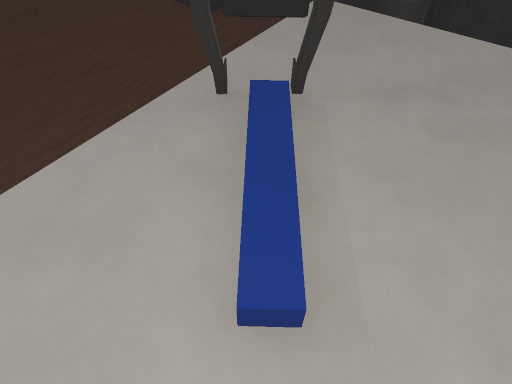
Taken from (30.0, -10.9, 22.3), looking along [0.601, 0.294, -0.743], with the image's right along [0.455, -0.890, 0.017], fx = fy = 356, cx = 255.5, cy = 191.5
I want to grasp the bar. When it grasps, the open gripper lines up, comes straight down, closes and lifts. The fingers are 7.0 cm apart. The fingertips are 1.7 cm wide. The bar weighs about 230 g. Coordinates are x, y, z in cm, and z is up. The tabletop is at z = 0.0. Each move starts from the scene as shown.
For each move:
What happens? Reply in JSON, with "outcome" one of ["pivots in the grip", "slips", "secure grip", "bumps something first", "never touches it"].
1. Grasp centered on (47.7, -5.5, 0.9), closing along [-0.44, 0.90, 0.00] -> {"outcome": "bumps something first"}
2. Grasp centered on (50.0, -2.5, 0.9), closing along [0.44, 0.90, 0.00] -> {"outcome": "bumps something first"}
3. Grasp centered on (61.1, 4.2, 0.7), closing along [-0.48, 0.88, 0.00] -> {"outcome": "never touches it"}
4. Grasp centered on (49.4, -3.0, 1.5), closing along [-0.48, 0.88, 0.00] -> {"outcome": "secure grip"}
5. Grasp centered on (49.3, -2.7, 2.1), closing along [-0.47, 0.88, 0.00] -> {"outcome": "secure grip"}
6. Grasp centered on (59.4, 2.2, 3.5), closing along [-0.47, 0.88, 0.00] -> {"outcome": "never touches it"}
